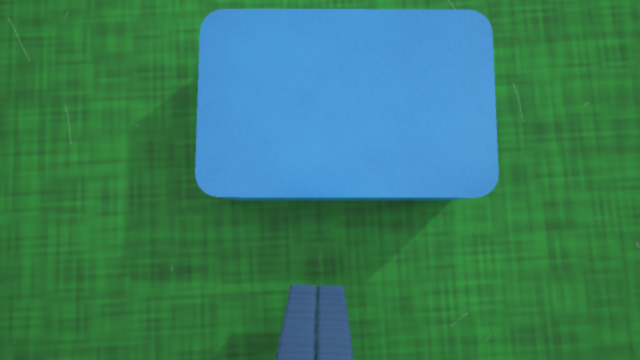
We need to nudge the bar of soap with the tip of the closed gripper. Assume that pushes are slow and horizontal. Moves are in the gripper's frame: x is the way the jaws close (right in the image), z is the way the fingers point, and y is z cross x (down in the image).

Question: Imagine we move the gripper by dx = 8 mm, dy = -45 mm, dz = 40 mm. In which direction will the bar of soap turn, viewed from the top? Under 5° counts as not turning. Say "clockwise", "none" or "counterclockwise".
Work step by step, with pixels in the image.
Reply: The push goes from [316, 301] to [346, 115].
In the image, it goes mostly up.
The center of mass is at [343, 113].
The push's line passes through the center of mass.
Pushing up, through the center of mass, slides it with almost no turn.
Answer: none

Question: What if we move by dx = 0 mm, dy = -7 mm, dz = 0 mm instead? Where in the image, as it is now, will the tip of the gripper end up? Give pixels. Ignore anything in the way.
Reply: [317, 286]

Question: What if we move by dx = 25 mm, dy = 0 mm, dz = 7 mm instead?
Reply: [392, 285]

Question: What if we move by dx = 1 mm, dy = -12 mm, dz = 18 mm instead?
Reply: [323, 234]

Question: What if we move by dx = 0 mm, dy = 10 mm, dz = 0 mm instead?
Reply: [316, 320]
